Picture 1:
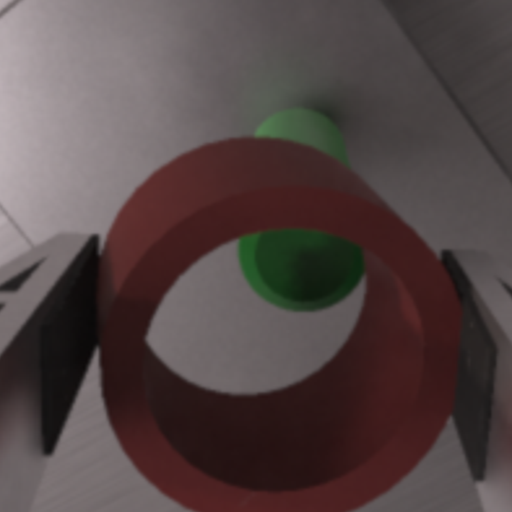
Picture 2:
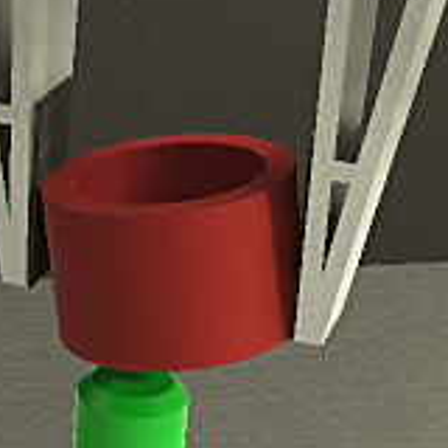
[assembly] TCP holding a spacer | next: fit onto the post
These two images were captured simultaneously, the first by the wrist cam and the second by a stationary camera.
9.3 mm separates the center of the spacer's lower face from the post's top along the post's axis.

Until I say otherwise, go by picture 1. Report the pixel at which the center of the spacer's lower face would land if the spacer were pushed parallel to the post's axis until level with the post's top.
(252, 258)

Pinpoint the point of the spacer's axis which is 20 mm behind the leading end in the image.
(283, 362)

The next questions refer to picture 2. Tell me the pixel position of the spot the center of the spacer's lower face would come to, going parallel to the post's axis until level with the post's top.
(176, 385)

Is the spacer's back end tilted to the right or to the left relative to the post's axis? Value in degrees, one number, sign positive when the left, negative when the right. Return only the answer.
10

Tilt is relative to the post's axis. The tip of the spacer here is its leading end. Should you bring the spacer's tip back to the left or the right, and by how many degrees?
The left, 10°

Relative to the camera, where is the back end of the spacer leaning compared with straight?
Away from the camera

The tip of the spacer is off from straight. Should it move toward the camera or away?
away

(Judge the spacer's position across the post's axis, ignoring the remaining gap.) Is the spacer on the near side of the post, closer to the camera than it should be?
Yes

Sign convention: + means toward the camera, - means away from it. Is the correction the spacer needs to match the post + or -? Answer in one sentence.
The correction is -.

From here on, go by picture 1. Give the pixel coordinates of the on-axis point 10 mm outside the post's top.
(305, 286)

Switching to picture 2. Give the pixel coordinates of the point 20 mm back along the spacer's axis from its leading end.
(167, 175)

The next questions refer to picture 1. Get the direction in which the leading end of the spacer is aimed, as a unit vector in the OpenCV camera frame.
[-0.08, -0.27, 0.96]

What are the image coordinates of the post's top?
(303, 256)

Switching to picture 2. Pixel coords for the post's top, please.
(133, 378)

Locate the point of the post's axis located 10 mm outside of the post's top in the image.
(138, 310)

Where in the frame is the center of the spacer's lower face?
(181, 322)

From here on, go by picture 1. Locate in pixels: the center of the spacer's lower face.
(250, 285)
